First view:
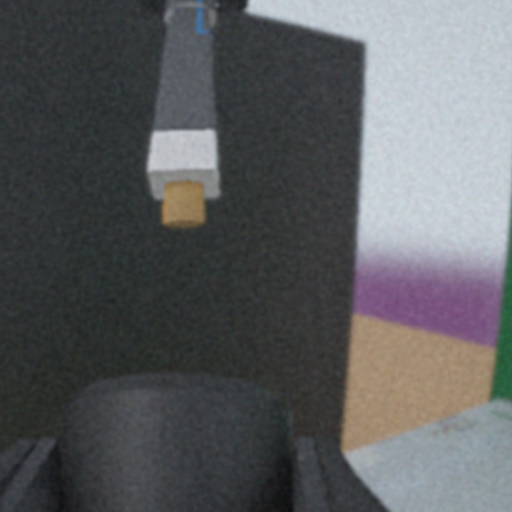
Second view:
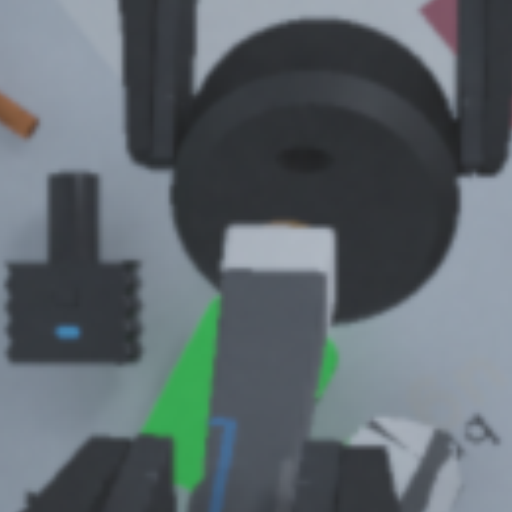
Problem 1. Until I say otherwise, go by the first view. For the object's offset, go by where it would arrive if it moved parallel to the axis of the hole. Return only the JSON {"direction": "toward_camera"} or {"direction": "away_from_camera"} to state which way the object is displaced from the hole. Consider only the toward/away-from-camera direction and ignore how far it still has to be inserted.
{"direction": "toward_camera"}
